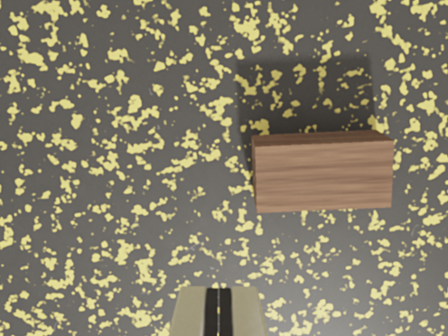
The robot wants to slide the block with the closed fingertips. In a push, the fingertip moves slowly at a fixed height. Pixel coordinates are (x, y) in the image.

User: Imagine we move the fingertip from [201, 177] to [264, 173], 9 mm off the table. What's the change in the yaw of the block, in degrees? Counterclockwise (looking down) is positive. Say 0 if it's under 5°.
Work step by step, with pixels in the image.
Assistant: In the image, it goes mostly right.
The center of mass is at [318, 170].
The push's line passes through the center of mass.
Pushing right, through the center of mass, slides it with almost no turn.
Answer: 0
